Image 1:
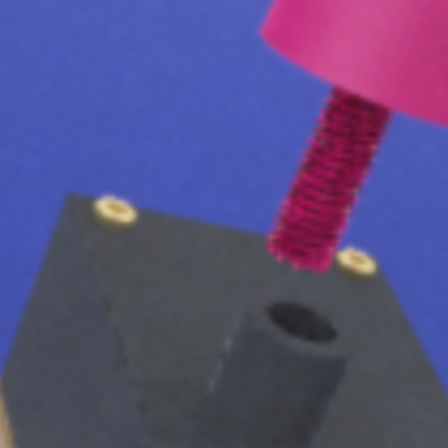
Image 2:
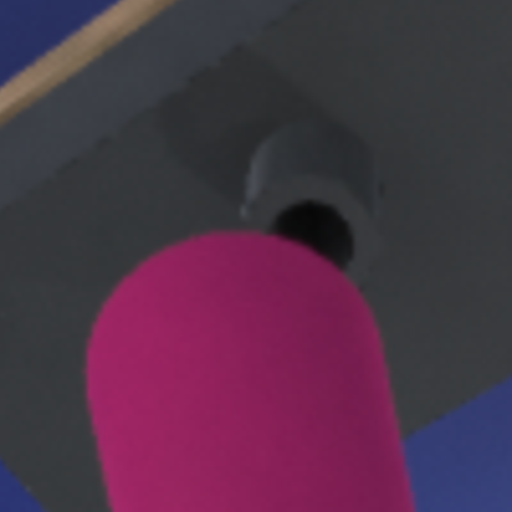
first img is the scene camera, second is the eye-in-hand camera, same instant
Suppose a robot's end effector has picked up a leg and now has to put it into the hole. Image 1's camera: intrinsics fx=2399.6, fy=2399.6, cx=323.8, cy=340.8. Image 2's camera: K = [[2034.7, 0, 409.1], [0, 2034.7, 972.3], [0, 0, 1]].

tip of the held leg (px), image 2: (213, 270)
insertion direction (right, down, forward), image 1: [-0.36, 0.82, 0.44]
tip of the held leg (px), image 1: (295, 257)
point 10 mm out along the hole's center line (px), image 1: (332, 250)
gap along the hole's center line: 11.3 mm
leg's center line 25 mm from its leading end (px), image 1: (381, 57)
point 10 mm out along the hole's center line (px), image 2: (306, 288)
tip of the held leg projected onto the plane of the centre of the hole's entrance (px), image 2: (221, 220)
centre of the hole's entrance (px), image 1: (302, 321)
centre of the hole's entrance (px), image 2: (310, 243)
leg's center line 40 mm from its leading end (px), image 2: (256, 473)
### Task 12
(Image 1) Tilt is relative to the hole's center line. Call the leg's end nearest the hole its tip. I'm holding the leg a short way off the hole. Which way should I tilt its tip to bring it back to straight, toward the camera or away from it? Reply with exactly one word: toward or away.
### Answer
away
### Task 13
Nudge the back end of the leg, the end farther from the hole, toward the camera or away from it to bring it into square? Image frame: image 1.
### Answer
Toward the camera
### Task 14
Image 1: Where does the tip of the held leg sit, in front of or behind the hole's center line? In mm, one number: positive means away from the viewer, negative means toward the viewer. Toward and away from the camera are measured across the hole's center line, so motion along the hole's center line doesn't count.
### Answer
-8.6
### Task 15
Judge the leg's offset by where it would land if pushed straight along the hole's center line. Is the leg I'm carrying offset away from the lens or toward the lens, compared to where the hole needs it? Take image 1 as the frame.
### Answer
It's offset toward the lens.
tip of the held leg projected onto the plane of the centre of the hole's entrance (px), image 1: (261, 339)
